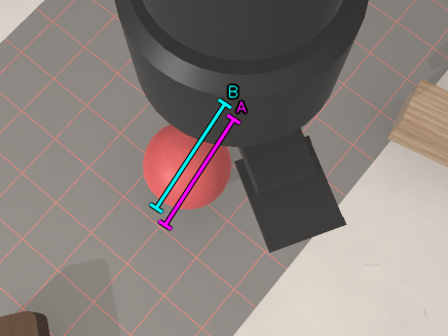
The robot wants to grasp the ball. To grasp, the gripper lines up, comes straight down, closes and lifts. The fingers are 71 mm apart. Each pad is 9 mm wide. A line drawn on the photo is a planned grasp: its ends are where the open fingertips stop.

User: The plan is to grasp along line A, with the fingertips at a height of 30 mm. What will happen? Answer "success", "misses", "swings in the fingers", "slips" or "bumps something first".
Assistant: success
